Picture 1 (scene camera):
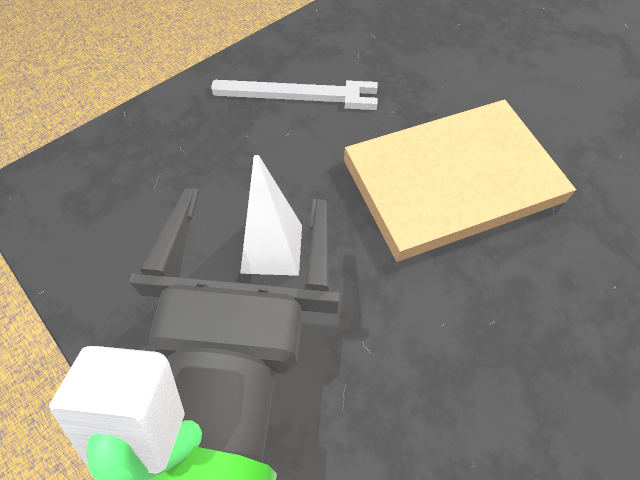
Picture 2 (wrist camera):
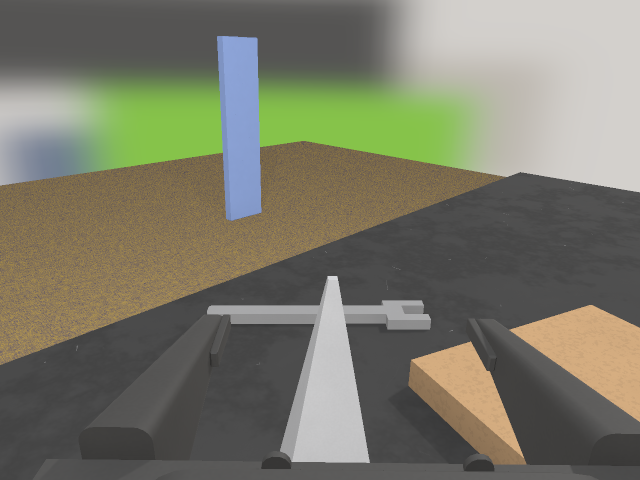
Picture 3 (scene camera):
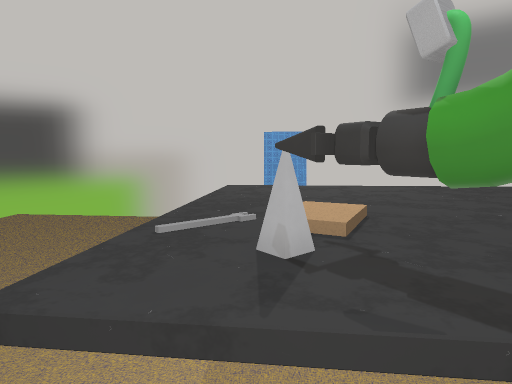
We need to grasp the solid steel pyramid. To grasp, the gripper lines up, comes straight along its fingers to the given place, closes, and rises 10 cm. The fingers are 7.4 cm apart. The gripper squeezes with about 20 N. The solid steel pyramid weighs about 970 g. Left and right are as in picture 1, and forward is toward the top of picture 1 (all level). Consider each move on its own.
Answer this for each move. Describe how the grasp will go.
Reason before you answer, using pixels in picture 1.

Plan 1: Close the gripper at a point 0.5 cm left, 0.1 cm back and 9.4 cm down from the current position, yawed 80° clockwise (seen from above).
Open fingertips: (261, 223) and (262, 304)
Their height above the table: 3.4 cm
Way in: a finger hits the solid steel pyramid at (246, 224).
Answer: A finger hits the solid steel pyramid on the way in.

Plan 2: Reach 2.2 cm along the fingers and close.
Open fingertips: (206, 163) and (316, 172)
Their height above the table: 12.8 cm
Way in: clear.
Between the pads: nothing. They close 0.5 cm short of it.
Answer: The fingers miss it, and close on air.
